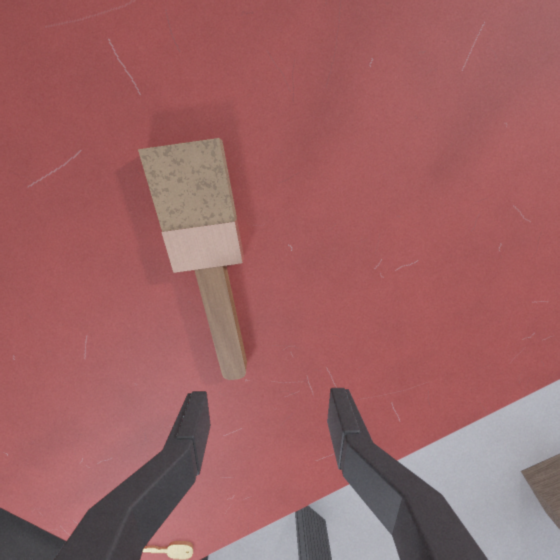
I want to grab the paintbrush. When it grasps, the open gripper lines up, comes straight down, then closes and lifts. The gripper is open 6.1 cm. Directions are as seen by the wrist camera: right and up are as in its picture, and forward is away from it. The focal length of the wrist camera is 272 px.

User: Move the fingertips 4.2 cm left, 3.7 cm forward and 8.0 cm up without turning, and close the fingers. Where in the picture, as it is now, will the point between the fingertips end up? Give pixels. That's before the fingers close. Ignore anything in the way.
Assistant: (206, 256)

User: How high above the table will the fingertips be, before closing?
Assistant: 0.6 cm

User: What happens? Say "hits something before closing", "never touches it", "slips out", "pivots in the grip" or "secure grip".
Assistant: secure grip

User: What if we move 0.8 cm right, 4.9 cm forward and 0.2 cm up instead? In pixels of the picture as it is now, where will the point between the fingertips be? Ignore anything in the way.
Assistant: (282, 370)

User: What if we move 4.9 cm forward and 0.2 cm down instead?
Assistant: (272, 376)

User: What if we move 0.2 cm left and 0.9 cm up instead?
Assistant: (264, 389)

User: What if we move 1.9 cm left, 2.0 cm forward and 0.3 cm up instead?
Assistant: (239, 386)

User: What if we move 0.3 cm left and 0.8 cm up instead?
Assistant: (263, 391)

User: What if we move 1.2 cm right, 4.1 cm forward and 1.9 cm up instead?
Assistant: (290, 349)

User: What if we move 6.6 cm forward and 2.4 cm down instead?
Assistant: (272, 398)
